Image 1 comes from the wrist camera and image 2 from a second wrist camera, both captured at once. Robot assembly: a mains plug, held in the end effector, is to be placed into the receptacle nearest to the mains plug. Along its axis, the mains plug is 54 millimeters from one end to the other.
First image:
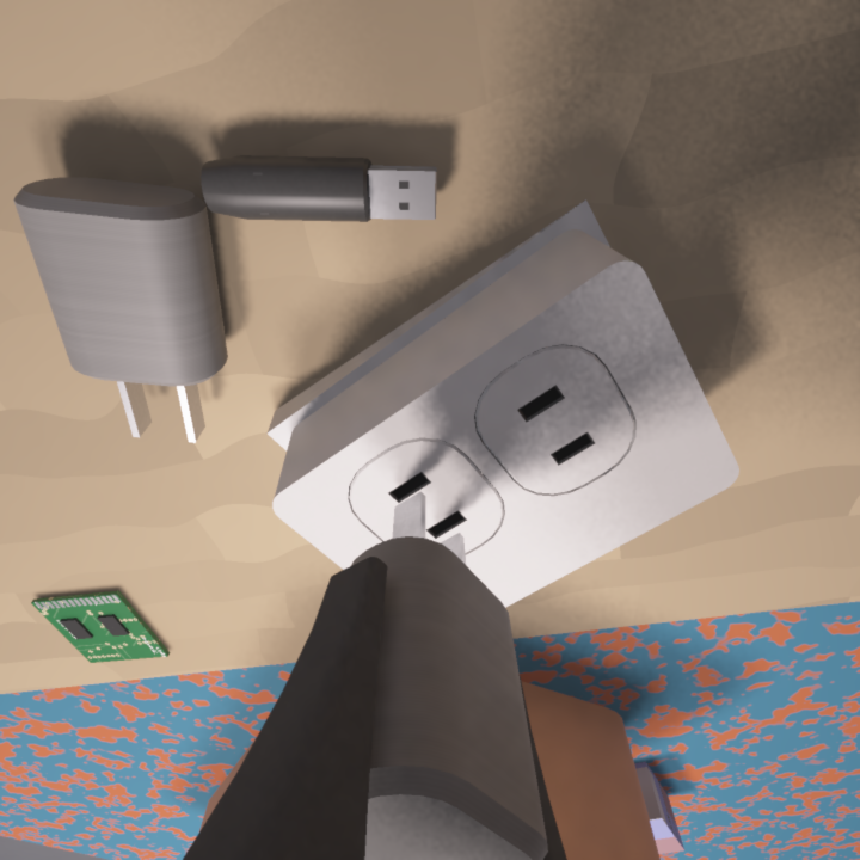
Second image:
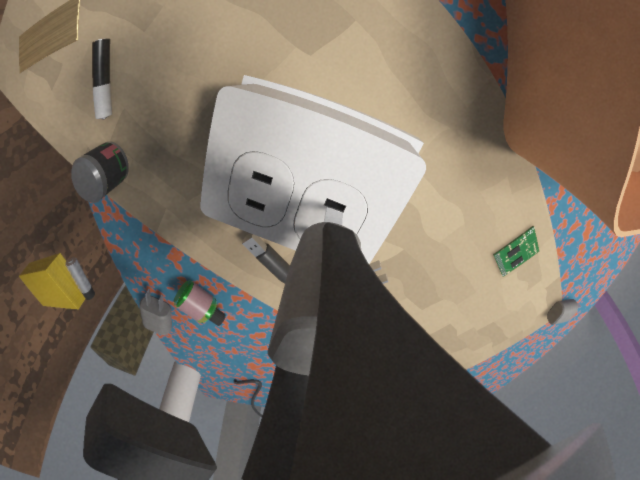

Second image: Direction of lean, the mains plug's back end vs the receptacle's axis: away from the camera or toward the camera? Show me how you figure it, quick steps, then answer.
Leading end at (328,224)
50 mm back along its center line: (311,343)
If it were straight, that would be at (303,335)
The difference has a component of 6.7 px away from the camera
At about 2.14 px/mm, that's 6.7 / 2.14 = 3.1 mm
Its back end leans asin(3.1 / 50) = 4° that way, so its leading end points toward the camera
=> Away

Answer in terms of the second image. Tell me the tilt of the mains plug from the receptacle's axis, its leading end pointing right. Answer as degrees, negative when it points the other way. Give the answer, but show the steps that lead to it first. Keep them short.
Leading end at (328,224)
50 mm back along its center line: (311,343)
If it were straight, that would be at (303,335)
The difference has a component of 9.1 px right
At about 4.18 px/mm, that's 9.1 / 4.18 = 2.2 mm
Its back end leans asin(2.2 / 50) = 3° that way, so its leading end points left
=> -3

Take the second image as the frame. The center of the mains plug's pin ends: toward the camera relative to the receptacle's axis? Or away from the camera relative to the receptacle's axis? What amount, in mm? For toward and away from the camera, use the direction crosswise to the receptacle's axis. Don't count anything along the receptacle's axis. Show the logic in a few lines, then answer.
The second image: leading end at (328,224), receptacle at (329,218)
The first image: leading end at (429,520), receptacle at (428,506)
Let g be the gap along the axis, d the offset away from the second image's camera, and s the offset to the right in the second image
s ≈ 0.1 mm
In the second image it looks 2.2 mm out along the axis: 0.51 g + 0.86 d = 2.2
In the first image it looks 2.7 mm out along the axis: 0.65 g - 0.57 d + 0.5 s = 2.7
Solving: g = 4.2 mm, d = 0.1 mm
=> Away, 0.1 mm
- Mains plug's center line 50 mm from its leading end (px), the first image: (433,815)
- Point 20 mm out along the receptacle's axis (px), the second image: (322,248)
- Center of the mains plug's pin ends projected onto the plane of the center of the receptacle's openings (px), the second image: (329,218)
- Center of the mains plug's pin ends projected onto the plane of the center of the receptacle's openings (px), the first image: (428,507)

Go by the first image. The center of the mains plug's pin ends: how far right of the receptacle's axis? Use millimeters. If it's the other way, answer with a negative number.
-0.1
